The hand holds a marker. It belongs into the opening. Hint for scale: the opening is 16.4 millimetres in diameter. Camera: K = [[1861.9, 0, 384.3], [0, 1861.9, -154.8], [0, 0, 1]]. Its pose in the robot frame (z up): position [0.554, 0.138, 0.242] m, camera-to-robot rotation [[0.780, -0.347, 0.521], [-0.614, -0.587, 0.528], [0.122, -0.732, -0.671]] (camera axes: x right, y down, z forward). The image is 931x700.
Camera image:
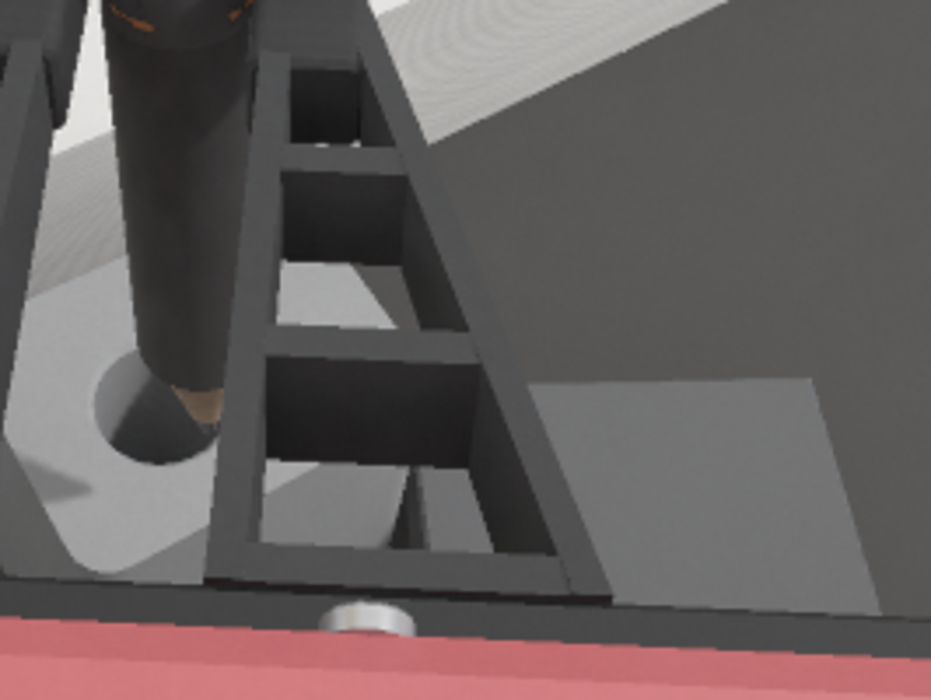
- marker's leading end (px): (209, 429)
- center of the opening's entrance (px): (161, 399)
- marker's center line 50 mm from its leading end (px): (192, 161)
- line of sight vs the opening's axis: 30.7 degrees
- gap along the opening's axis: 17 mm
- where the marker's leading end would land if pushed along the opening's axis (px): (200, 506)
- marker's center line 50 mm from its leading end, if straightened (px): (240, 147)
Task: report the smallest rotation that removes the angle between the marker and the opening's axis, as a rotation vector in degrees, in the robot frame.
[1, 5, 0]
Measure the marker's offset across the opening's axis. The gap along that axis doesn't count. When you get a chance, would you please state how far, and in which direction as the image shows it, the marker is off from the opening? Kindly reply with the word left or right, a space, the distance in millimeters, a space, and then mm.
right 6 mm
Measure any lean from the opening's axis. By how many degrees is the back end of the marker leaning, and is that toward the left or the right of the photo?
5.0°, toward the left.
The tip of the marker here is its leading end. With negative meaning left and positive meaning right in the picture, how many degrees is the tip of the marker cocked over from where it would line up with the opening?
5.0°
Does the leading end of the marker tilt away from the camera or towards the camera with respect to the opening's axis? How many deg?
away, 2.1 degrees
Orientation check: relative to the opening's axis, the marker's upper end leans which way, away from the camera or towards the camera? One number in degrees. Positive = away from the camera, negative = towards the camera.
-2.1
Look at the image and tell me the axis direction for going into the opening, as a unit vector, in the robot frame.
[0.00, 0.00, -1.00]
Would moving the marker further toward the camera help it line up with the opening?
No
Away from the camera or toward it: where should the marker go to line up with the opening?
Away from it
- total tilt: 5.4 degrees
